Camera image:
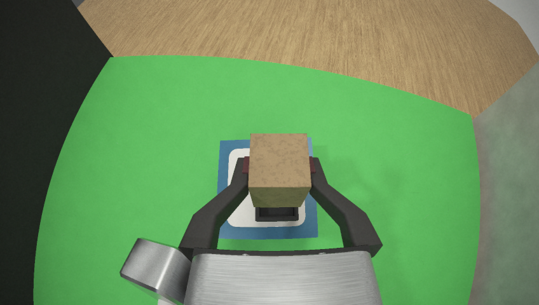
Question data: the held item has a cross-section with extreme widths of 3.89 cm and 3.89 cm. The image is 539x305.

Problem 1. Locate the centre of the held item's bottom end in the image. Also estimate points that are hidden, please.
[276, 185]
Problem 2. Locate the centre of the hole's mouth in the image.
[276, 199]
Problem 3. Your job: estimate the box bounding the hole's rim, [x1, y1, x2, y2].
[259, 181, 294, 216]
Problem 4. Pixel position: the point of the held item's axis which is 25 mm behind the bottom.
[278, 174]
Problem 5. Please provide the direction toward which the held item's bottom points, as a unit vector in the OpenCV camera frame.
[0.00, 0.47, 0.88]
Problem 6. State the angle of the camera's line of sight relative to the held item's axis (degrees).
19.4
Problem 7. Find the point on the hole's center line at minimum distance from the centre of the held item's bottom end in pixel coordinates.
[274, 186]
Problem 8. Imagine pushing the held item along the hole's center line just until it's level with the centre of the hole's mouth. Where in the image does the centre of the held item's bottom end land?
[278, 198]
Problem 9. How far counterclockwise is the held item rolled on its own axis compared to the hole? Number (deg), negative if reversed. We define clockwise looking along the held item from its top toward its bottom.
-0.6
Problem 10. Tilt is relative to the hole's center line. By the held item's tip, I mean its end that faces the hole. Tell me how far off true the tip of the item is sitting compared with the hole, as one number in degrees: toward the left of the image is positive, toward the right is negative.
3.1°
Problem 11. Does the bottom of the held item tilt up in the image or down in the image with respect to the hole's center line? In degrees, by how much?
7.2 degrees down
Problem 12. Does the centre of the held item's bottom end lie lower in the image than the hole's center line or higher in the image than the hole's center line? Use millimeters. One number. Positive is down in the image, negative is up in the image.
-1.1
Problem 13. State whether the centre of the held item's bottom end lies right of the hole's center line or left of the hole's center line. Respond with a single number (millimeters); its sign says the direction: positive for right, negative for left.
2.3
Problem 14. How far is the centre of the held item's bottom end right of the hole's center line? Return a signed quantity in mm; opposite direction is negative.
2.3
